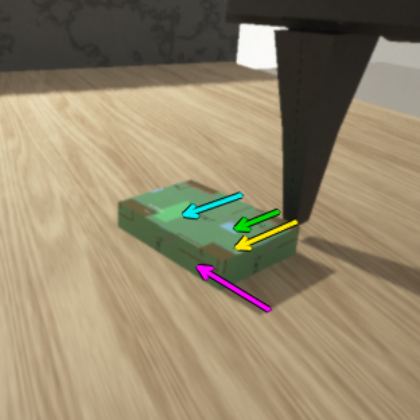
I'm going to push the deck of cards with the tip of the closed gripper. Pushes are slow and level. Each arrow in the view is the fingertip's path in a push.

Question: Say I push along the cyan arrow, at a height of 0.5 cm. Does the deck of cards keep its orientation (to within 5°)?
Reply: No.
